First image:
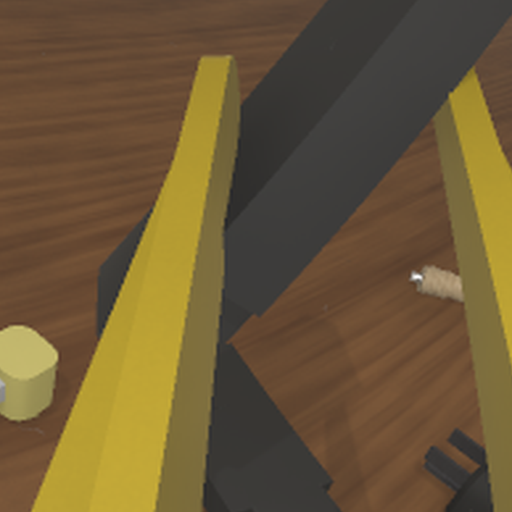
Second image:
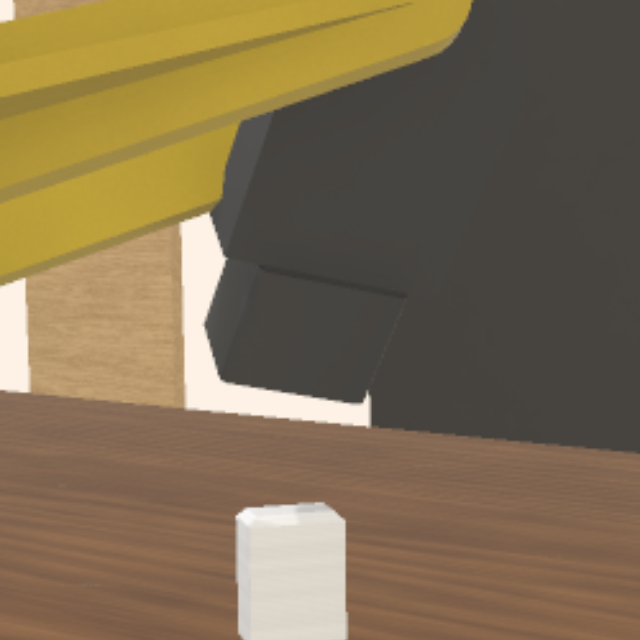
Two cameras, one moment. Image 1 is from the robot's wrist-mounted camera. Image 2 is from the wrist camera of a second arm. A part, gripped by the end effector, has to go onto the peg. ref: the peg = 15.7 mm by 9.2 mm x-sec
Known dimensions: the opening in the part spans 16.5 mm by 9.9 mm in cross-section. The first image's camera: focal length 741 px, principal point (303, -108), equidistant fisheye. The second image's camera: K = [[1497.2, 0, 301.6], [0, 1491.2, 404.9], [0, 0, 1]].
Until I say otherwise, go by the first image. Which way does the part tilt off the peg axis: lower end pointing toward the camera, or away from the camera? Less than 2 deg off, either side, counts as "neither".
Toward

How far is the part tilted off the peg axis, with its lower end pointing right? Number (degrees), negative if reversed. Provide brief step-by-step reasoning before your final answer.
Lower end at (138, 324)
50 mm back along its center line: (327, 109)
If it were straight, that would be at (200, 75)
The difference has a component of 139.4 px right
At about 6.65 px/mm, that's 139.4 / 6.65 = 21.0 mm
Its top leans asin(21.0 / 50) = 25° that way, so its lower end points left
Answer: -25

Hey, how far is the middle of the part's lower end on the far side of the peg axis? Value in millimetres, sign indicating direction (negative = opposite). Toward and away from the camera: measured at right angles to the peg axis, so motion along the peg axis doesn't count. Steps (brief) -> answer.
The first image: lower end at (138, 324), peg at (123, 403)
The second image: lower end at (282, 364), peg at (290, 509)
Let g be the gap along the axis, d the offset away from the first image's camera, and s the offset to the right in the first image
s ≈ -0.7 mm
In the first image it looks 14.4 mm out along the axis: 0.64 g + 0.77 d = 14.4
In the second image it looks 23.0 mm out along the axis: 0.97 g + 0.04 d - 0.22 s = 23.0
Solving: g = 23.6 mm, d = -0.9 mm
Answer: -0.9

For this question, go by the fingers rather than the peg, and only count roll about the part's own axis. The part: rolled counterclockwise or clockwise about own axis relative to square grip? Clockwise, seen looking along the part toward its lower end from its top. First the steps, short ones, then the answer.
Across its lower end, its midline runs from (96, 298) to (179, 348)
Square in the fingers, that would run from (99, 291) to (178, 356)
So it's rolled about 20° counterclockwise
Answer: Counterclockwise

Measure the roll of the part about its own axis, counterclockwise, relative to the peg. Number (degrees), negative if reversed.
1
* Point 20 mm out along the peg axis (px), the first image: (139, 336)
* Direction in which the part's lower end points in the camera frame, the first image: [-0.63, 0.76, -0.15]
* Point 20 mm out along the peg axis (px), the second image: (288, 386)
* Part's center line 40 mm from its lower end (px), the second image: (368, 139)
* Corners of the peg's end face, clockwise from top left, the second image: (246, 507), (322, 502), (333, 510), (256, 516)
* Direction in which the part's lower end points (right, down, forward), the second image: [-0.32, 0.81, 0.50]
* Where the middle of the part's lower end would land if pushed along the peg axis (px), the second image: (284, 508)
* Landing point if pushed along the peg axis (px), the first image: (119, 405)
